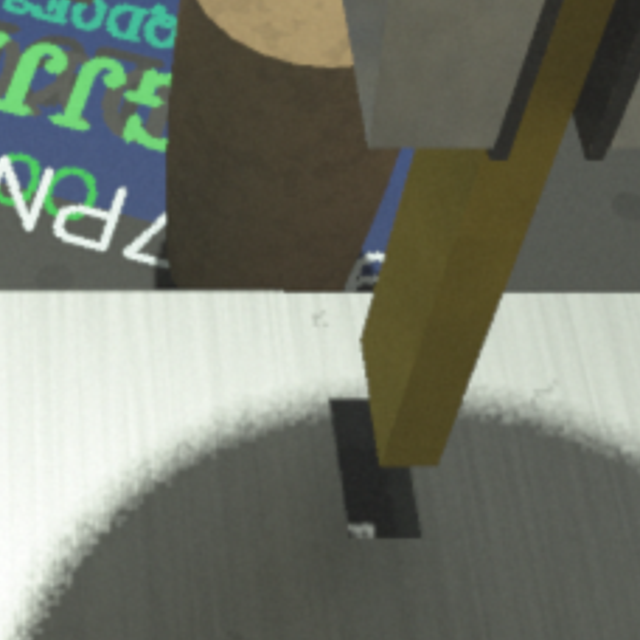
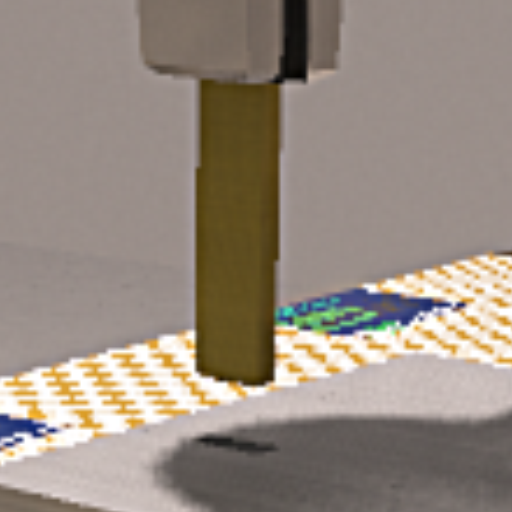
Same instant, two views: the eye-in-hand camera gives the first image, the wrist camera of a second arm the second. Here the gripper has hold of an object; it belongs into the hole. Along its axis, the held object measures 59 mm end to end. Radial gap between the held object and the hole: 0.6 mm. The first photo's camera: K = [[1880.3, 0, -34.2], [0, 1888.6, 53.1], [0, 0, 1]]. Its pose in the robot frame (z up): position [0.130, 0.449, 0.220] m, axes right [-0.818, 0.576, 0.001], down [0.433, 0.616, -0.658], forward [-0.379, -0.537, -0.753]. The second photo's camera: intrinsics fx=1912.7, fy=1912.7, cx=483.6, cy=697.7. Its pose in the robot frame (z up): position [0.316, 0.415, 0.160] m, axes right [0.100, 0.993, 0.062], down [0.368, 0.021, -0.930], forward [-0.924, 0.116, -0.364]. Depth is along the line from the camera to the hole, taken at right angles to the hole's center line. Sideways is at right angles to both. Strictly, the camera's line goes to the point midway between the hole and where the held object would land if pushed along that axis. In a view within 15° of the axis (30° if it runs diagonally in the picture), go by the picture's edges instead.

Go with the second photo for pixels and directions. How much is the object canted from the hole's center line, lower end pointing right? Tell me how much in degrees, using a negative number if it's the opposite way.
0
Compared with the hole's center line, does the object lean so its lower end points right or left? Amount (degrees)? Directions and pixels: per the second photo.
0°
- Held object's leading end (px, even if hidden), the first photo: [396, 406]
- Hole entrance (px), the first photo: [375, 466]
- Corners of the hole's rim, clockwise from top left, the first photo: [330, 399], [398, 399], [422, 536], [350, 536]
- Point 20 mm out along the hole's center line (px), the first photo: [425, 314]
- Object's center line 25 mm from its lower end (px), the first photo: [467, 189]
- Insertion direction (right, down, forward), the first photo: [0.00, 0.66, 0.75]
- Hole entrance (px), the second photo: [234, 443]
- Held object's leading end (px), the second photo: [235, 381]
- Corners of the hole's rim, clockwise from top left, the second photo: [188, 439], [212, 432], [280, 447], [257, 454]
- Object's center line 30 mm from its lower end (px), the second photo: [238, 144]
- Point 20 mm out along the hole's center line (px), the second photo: [236, 291]
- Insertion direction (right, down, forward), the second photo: [-0.06, 0.93, 0.36]
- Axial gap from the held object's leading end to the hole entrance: 8 mm
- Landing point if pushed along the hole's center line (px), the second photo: [234, 443]
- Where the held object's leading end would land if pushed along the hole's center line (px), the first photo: [376, 464]
